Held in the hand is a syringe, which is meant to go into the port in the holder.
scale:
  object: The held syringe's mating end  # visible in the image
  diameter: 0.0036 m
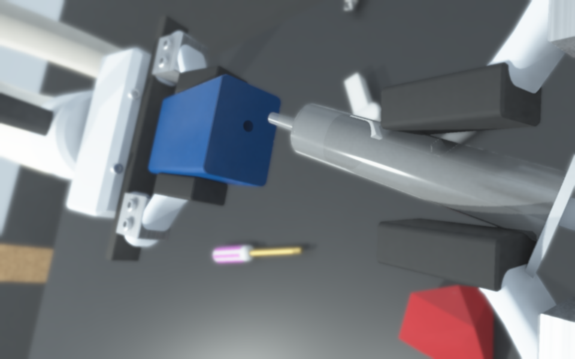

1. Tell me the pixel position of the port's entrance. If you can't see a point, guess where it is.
(248,126)
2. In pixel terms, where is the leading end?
(271,117)
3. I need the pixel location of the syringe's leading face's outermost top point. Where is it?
(272,112)
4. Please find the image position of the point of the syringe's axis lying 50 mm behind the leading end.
(454,176)
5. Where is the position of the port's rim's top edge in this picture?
(247,120)
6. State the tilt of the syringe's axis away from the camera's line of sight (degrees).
51°
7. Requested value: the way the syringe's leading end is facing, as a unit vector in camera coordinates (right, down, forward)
[-0.77, -0.33, 0.55]
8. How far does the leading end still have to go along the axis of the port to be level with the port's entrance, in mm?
23 mm
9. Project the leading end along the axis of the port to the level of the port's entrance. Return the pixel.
(230,124)
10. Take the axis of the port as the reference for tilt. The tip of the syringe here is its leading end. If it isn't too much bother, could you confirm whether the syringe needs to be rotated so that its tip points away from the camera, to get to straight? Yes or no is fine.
Yes
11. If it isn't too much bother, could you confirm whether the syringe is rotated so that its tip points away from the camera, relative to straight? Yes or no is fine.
No
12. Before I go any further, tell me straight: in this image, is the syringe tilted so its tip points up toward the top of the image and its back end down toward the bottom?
Yes
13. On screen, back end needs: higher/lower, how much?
Higher, 21°
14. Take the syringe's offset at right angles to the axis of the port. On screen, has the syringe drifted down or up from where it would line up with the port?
Up
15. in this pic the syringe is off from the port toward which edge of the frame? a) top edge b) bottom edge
a
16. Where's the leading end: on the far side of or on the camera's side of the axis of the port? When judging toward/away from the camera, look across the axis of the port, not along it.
camera's side
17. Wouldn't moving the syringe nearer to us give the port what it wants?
No
